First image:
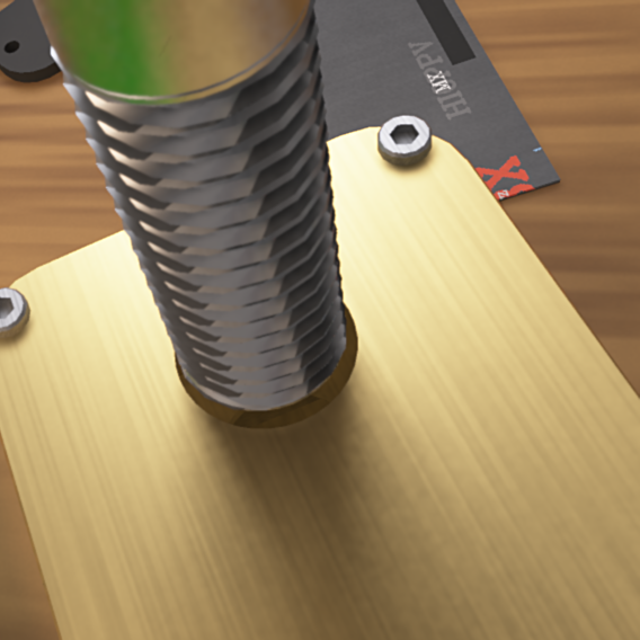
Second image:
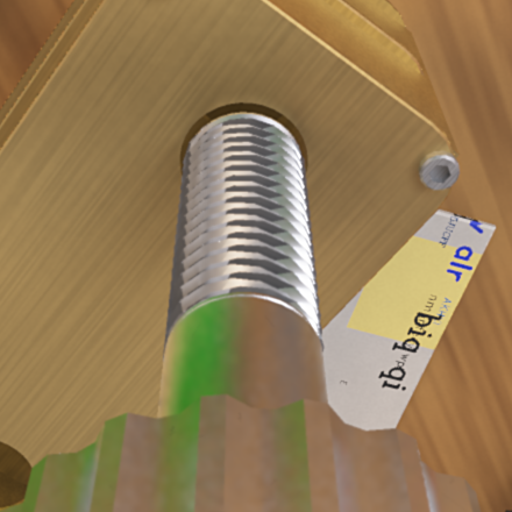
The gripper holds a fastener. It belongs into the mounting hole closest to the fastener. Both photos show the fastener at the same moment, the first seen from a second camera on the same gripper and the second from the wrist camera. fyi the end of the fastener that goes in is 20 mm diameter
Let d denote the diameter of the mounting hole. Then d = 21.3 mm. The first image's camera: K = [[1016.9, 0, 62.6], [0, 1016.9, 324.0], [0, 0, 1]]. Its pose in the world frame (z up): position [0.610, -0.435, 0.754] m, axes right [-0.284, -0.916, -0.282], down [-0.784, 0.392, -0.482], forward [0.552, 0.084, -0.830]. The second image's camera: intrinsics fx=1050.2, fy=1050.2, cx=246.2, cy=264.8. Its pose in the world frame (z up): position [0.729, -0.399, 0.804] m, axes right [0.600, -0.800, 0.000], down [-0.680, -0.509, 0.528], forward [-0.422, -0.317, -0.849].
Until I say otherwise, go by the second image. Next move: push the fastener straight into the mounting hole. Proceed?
Yes. It's lined up and straight, so slide it straight in.
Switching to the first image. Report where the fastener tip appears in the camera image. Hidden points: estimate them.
(260,337)
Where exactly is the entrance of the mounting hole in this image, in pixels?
(263,345)
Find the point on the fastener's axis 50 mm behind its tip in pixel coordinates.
(182,24)
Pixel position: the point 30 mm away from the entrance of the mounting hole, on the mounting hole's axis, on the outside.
(225,194)
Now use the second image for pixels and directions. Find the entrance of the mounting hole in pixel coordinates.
(243,162)
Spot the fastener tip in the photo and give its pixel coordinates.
(244,164)
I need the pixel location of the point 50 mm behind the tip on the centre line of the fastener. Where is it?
(243,346)
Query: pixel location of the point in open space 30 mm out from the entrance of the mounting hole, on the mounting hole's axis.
(243,256)
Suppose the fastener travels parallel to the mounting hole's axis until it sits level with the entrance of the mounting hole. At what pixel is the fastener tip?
(244,160)
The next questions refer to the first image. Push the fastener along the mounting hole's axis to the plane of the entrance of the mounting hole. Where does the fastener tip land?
(261,343)
